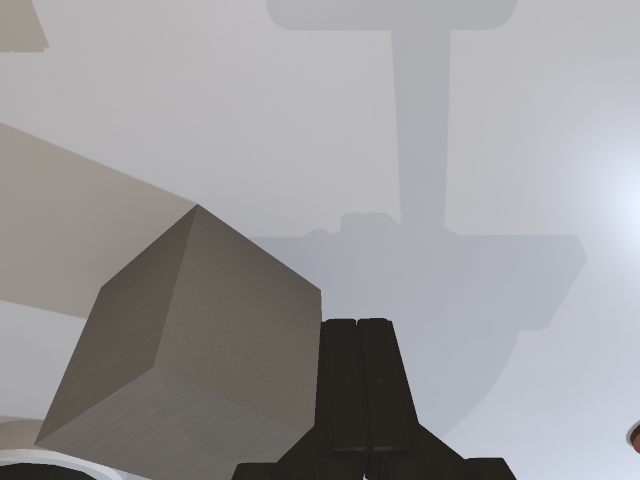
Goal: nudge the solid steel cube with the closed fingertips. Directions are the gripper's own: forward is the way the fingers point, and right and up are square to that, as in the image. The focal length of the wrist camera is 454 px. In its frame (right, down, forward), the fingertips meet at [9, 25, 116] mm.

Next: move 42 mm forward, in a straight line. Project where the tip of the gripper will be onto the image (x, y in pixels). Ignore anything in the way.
[344, 229]

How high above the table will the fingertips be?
17 mm

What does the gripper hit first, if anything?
Nothing
